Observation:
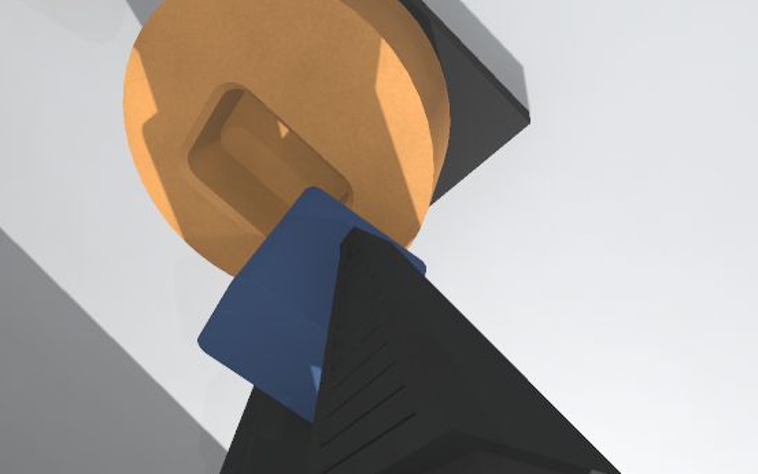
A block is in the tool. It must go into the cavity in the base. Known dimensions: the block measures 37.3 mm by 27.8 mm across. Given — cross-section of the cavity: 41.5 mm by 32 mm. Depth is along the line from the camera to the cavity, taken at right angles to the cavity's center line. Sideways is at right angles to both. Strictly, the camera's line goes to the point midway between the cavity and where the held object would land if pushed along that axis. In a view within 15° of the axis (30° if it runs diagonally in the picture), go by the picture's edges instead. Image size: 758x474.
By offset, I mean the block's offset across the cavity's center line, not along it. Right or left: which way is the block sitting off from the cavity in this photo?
right
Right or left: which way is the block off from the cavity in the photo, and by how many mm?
Right, 30.0 mm
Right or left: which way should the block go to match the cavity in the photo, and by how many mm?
Left, 30.0 mm
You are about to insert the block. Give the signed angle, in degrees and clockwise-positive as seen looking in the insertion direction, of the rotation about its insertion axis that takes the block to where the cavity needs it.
+8°
